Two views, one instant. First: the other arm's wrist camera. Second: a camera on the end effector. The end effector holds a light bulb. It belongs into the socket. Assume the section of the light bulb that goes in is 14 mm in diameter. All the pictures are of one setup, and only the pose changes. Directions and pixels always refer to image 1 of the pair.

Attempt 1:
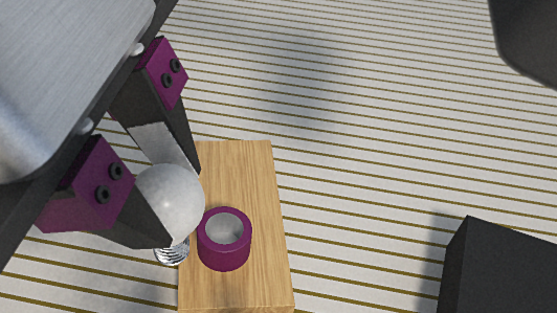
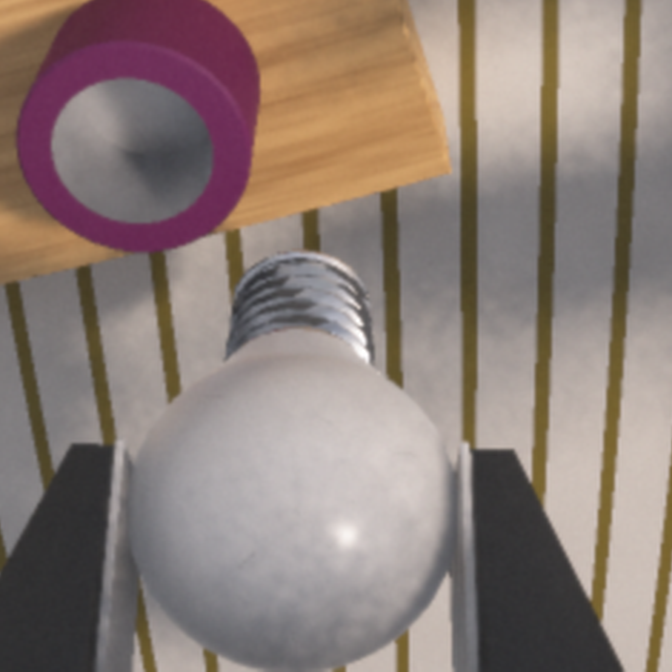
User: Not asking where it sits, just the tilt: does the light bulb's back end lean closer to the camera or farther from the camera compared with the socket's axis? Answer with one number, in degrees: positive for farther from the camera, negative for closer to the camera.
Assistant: -0.2
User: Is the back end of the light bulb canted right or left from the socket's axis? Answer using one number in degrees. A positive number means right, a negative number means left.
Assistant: -0.5
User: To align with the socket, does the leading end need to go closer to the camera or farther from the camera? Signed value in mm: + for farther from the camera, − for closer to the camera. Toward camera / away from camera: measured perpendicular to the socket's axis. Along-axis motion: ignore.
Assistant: 9.7
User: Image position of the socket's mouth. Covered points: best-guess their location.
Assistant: (224, 228)
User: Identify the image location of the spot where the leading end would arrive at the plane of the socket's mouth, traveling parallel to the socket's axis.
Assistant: (171, 251)

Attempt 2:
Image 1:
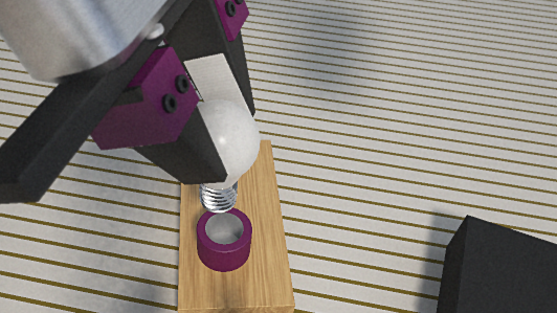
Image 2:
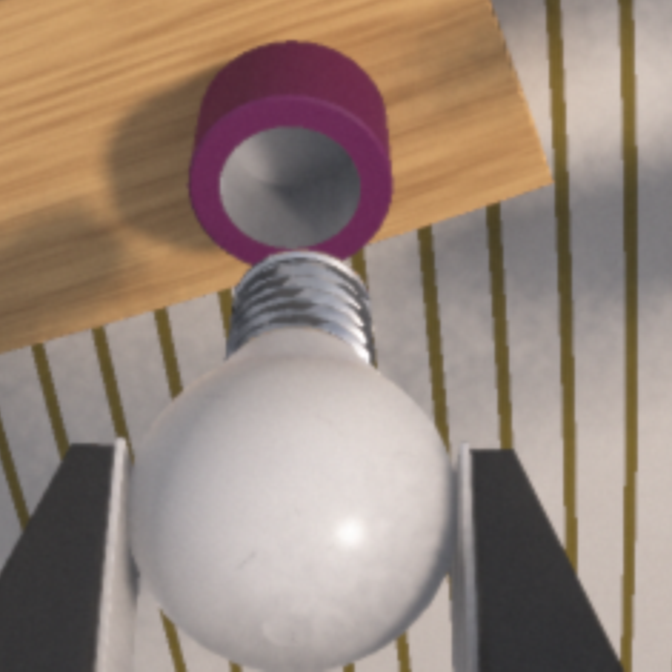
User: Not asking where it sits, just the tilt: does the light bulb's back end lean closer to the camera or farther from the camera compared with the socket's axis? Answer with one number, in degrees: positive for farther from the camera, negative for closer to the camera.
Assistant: 0.7
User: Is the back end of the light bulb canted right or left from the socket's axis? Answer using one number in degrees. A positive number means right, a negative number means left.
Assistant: 0.2
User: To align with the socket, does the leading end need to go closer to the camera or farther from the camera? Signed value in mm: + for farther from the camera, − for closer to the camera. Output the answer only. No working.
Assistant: 0.7
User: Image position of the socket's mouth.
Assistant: (224, 228)
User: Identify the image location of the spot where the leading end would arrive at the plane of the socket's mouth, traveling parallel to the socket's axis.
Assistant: (217, 229)

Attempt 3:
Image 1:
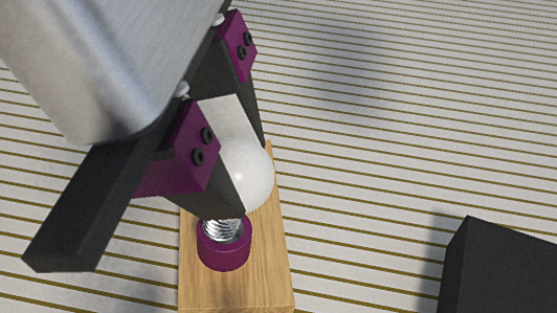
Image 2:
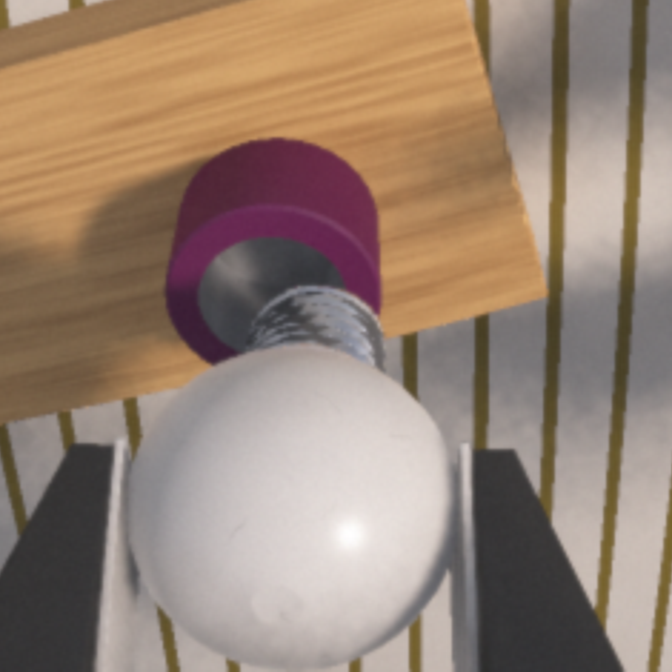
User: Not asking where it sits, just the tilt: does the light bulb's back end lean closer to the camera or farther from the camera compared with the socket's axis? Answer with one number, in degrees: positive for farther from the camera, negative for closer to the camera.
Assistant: 0.8
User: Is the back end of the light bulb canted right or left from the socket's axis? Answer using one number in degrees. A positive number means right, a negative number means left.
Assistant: 9.5
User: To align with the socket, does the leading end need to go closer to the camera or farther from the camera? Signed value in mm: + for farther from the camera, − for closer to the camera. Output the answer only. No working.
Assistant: 4.5
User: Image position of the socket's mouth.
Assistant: (224, 228)
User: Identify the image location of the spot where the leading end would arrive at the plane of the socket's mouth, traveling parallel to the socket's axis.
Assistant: (219, 237)
